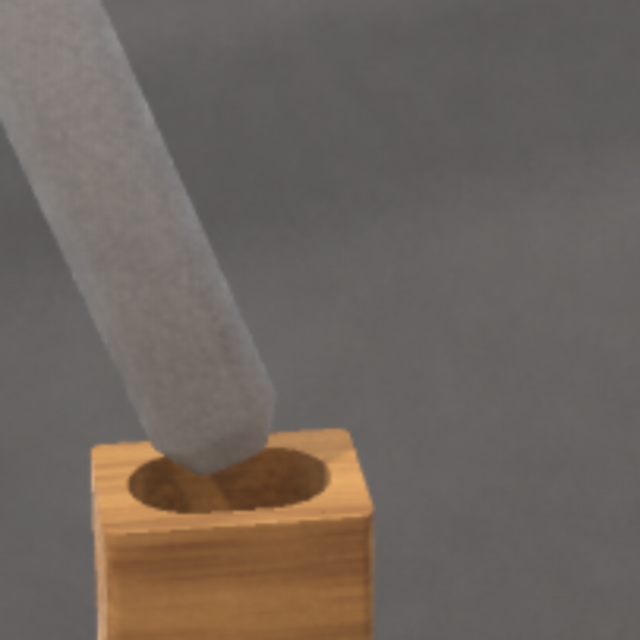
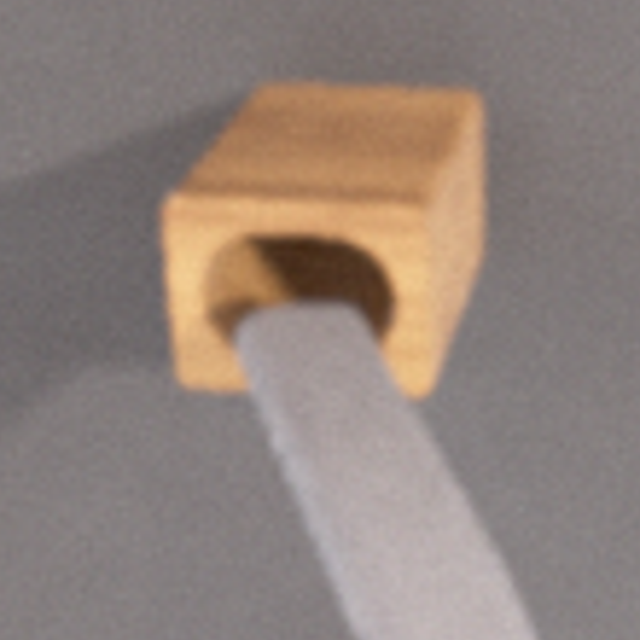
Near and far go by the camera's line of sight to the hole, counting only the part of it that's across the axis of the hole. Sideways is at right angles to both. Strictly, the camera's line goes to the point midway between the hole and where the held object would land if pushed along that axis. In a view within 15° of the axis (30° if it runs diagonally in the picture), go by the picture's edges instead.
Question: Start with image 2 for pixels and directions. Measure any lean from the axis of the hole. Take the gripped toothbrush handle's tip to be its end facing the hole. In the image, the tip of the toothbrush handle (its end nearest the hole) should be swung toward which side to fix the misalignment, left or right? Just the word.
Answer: right
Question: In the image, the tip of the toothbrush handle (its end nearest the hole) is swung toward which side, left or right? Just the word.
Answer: left
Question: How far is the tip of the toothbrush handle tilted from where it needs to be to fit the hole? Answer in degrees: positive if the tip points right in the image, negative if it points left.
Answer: -18°
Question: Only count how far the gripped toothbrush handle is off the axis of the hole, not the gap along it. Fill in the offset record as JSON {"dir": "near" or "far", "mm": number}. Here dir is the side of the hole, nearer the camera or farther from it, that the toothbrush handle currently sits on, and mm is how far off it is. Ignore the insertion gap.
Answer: {"dir": "far", "mm": 2}
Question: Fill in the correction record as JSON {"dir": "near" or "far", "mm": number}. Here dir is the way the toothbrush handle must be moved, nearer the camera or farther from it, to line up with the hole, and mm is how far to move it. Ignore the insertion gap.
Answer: {"dir": "near", "mm": 2}
